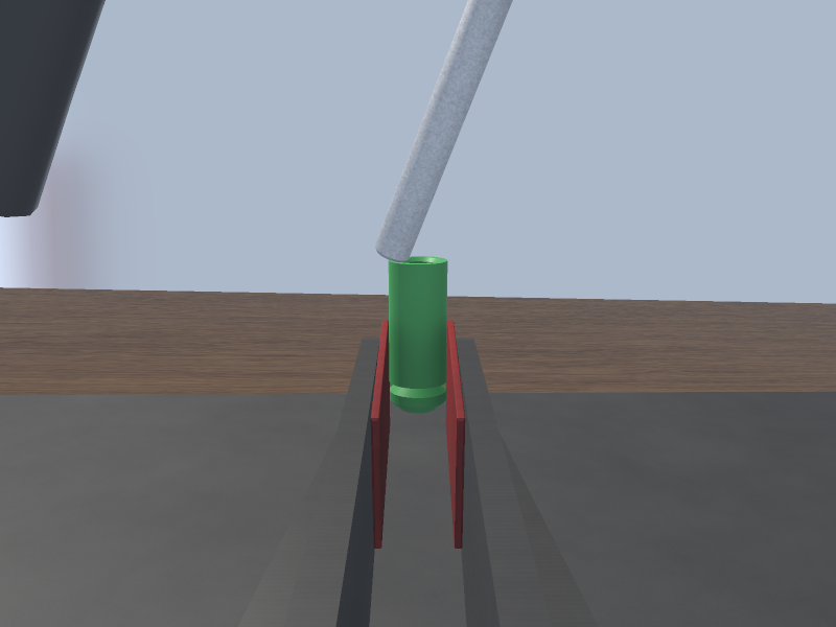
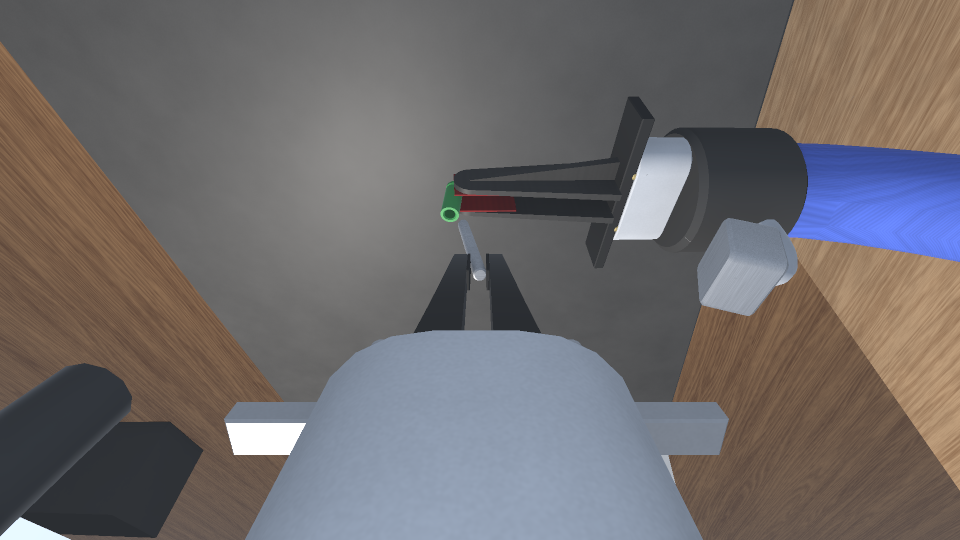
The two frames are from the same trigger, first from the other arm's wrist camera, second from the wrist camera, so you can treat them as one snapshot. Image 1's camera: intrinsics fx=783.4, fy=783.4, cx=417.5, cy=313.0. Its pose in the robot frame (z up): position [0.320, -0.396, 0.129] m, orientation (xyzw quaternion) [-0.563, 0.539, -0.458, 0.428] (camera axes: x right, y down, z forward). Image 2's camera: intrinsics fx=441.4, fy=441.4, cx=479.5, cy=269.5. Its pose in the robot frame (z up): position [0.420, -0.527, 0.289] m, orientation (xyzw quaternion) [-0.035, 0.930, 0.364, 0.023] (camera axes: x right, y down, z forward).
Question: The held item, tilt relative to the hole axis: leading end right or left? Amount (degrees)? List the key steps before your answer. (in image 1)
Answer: Leading end at (390, 255)
30 mm back along its center line: (468, 55)
If it were straight, that would be at (389, 40)
The difference has a component of 78.4 px right
At about 7.38 px/mm, that's 78.4 / 7.38 = 10.6 mm
Its rear end leans asin(10.6 / 30) = 21° that way, so its leading end points left
=> Left, 21°
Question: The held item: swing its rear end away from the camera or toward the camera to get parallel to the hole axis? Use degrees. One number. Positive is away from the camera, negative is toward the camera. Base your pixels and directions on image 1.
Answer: +13
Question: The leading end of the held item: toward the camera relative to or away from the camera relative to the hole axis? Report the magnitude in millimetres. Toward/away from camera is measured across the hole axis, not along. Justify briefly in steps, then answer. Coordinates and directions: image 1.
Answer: Image 1: leading end at (390, 255), hole at (417, 260)
Image 2: leading end at (463, 224), hole at (449, 214)
Let g be the gap along the axis, d the offset away from image 1's camera, and s the offset to the right in image 1
s ≈ -4.1 mm
In image 1 it looks 0.7 mm out along the axis: 0.99 g + 0.14 d = 0.7
In image 2 it looks 7.5 mm across the axis (right is positive): -0.98 d - 0.17 s = 7.5
Solving: g = 1.7 mm, d = -6.9 mm
=> Toward, 6.9 mm
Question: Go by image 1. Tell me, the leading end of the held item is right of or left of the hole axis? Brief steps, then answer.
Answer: Leading end at (390, 255), hole at (417, 260)
Gap along the axis ≈ 1.7 mm
Pushed straight in, it lands at (390, 266)
Its miss has a component of 27.3 px left
Scale that way ≈ 6.6 px/mm
Offset = 27.3 / 6.6 = 4.1 mm
=> Left
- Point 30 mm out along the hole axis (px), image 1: (417, 58)
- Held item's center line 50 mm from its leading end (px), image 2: (477, 265)
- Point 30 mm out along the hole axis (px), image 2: (441, 256)
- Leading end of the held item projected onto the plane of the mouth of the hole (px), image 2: (463, 222)
